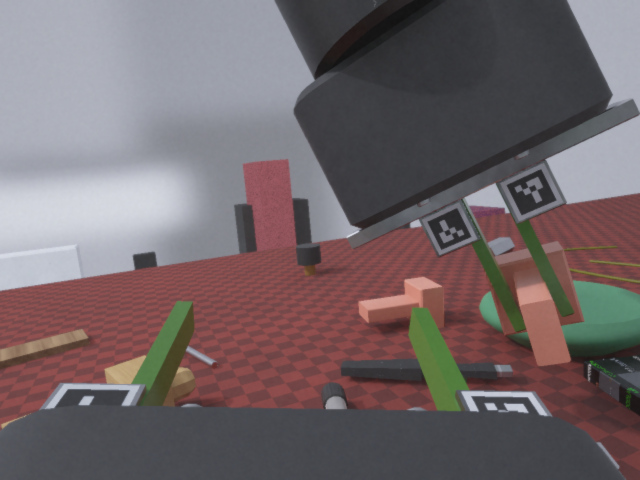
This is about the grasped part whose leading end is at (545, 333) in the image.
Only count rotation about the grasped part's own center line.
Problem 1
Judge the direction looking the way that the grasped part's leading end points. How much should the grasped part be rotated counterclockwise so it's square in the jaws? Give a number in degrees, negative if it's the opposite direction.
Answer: -9

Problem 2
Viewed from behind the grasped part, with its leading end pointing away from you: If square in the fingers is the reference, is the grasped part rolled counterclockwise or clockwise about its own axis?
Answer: counterclockwise

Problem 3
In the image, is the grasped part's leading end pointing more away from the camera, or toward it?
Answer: toward

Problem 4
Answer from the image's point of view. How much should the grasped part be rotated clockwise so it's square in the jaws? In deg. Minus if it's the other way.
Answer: -9

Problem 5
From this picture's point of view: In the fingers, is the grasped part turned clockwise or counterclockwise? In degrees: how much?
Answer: clockwise, 9 degrees
